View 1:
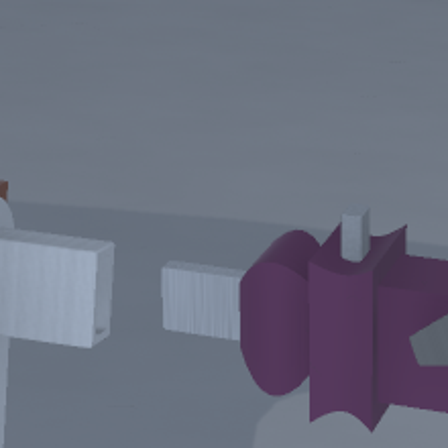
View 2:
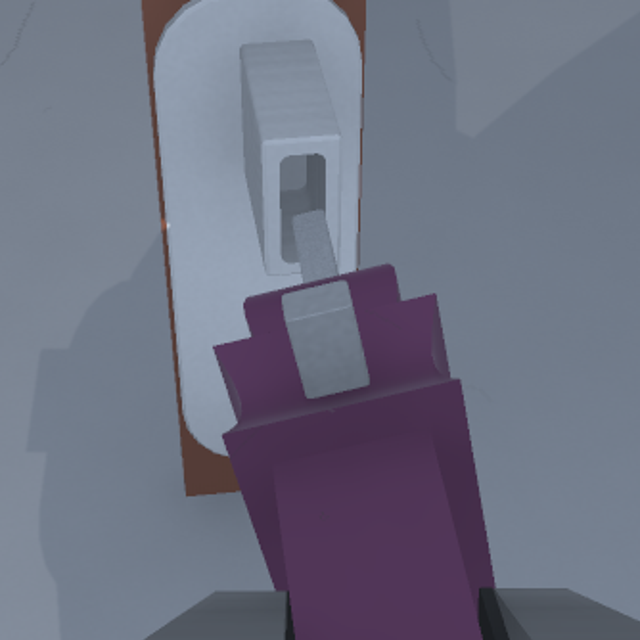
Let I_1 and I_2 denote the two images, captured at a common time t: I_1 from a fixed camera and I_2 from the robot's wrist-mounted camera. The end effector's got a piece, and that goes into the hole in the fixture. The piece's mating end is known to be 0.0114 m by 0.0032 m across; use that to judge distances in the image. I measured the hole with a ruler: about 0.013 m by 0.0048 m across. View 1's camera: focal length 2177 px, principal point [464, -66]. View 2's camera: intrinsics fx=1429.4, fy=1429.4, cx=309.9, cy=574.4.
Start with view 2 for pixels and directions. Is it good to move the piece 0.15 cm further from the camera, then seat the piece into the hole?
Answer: No. Twist the piece 12 degrees clockwise, as seen from its rear end. Then make that move, and slide it straight in.
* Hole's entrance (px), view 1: [103, 295]
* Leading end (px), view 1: [166, 294]
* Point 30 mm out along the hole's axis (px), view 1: [274, 318]
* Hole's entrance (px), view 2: [303, 210]
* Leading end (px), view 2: [318, 258]
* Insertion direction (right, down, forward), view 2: [-0.14, -0.73, 0.67]
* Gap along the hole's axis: 1.10 cm
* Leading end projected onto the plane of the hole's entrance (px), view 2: [303, 197]
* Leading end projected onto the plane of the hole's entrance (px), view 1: [103, 285]
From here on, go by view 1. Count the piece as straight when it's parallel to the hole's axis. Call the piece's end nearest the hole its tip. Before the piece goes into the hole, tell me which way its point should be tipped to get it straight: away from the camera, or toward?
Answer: Toward
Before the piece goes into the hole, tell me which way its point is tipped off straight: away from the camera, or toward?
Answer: Away
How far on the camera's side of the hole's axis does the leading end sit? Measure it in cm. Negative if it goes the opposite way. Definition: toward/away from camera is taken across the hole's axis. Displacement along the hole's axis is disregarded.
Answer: 0.04
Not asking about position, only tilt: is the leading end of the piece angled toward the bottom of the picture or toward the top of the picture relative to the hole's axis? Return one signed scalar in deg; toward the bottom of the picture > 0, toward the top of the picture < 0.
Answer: 0
